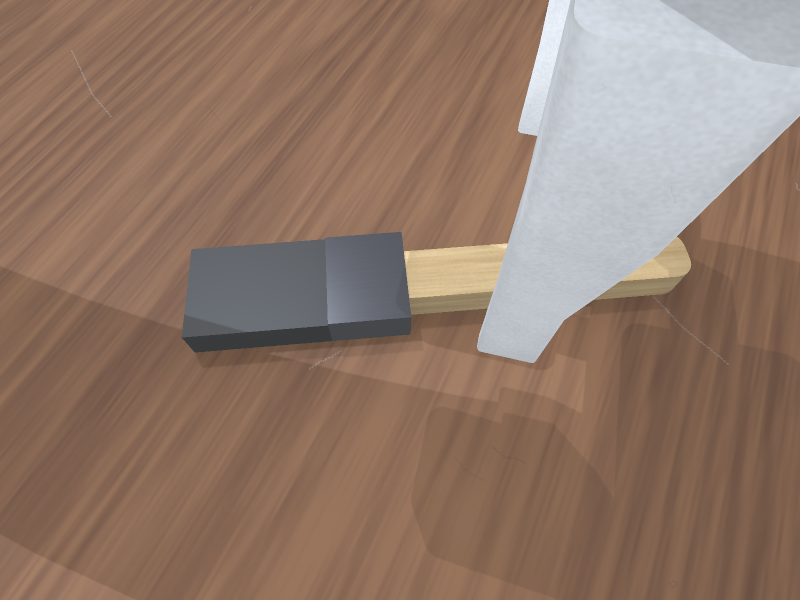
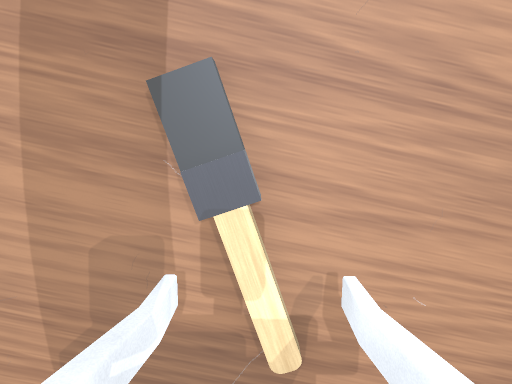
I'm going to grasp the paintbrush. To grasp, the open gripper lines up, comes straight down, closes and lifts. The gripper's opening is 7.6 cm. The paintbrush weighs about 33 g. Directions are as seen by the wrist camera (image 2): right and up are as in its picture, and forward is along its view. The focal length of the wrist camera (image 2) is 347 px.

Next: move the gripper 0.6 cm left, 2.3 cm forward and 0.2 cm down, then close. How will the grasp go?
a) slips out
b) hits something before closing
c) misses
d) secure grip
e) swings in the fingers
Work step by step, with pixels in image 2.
Open fingertips: (176, 282) and (320, 283)
Their height above the table: 0.8 cm
Way in: clear.
The fingers overlap it by 0.4 cm from their tips.
Width at the pads: 2.2 cm
Once gripped, the pads press on it head-on.
Weight: about 33 g
Center of mass: (232, 211), 4.2 cm horizontally from the middle of where it's gripped
The pads can hold that.
Answer: d
